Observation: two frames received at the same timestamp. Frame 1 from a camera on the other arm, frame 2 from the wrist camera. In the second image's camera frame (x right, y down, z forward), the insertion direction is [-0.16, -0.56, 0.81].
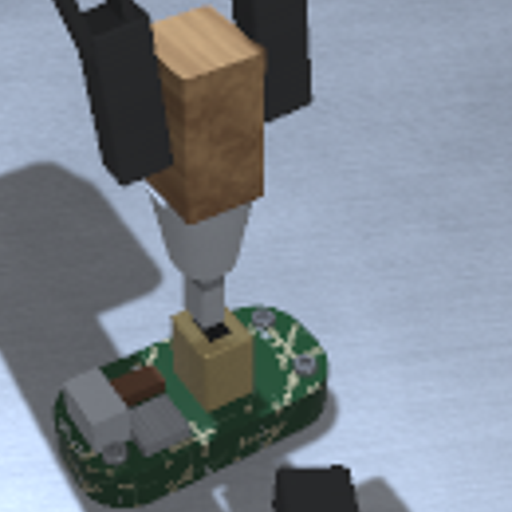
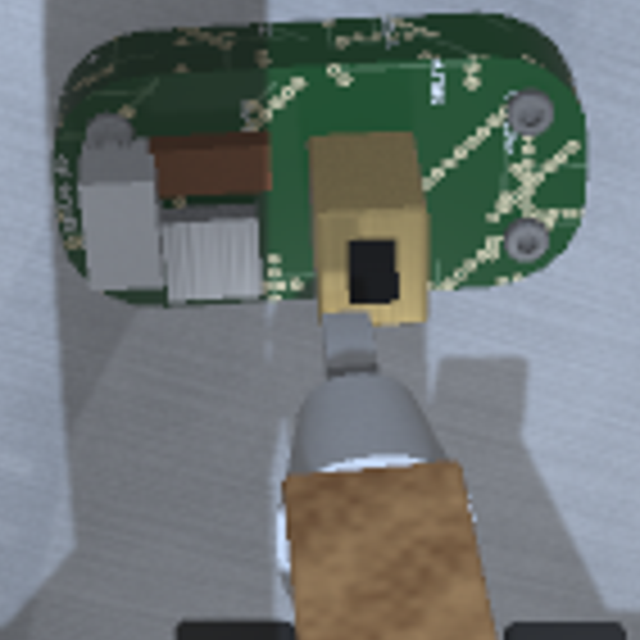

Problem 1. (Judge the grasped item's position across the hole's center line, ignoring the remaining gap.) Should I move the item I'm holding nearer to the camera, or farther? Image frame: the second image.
I should move it nearer.
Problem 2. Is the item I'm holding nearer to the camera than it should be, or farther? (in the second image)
It's farther than it should be.
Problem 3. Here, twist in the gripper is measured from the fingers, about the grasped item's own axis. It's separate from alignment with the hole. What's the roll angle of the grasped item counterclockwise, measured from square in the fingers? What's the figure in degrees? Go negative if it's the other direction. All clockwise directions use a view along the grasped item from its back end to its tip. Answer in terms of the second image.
2.4
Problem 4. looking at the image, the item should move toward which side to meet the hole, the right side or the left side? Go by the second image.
the right side
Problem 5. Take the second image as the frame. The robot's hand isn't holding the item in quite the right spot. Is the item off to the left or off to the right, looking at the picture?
It's off to the left.
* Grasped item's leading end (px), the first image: (204, 313)
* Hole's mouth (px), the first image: (211, 325)
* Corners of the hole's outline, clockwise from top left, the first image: (189, 318), (212, 308), (232, 332), (210, 342)
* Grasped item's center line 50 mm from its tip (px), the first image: (196, 42)
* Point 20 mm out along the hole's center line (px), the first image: (208, 233)
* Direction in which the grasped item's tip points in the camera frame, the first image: [0.02, 0.76, 0.65]
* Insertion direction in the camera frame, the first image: [0.03, 0.75, 0.66]
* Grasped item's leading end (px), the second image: (346, 341)
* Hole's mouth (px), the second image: (373, 271)
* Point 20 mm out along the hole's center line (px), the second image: (393, 416)
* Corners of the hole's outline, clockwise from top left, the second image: (346, 240), (397, 236), (398, 302), (348, 305)
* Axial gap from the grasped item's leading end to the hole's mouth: 0.63 cm
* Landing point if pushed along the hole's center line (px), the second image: (342, 298)
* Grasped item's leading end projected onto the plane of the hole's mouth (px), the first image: (205, 341)
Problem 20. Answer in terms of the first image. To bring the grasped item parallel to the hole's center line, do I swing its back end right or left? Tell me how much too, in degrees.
Left, 0.4 deg
